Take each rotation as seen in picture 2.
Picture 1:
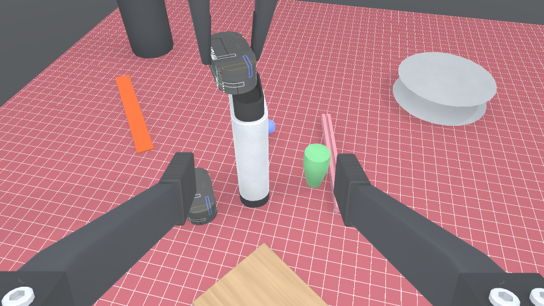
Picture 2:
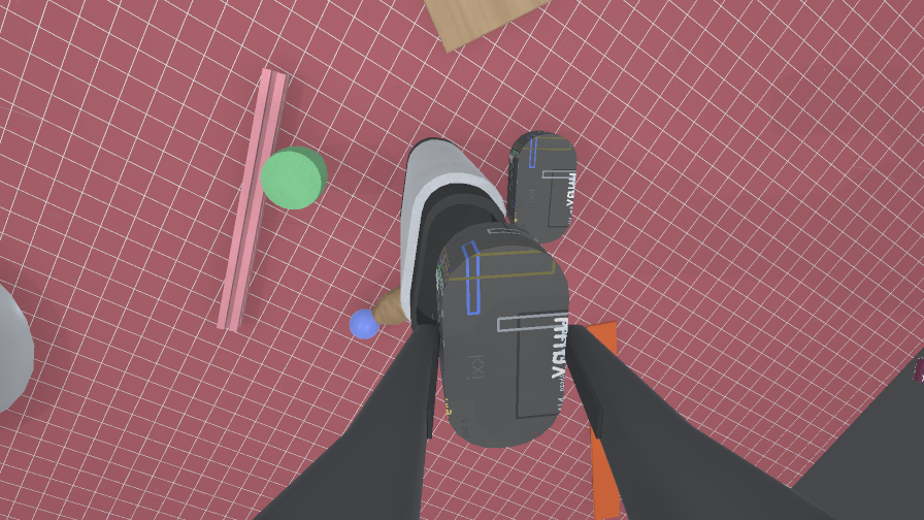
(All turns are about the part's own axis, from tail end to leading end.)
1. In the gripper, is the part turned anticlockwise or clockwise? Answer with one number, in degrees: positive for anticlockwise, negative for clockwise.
1.3
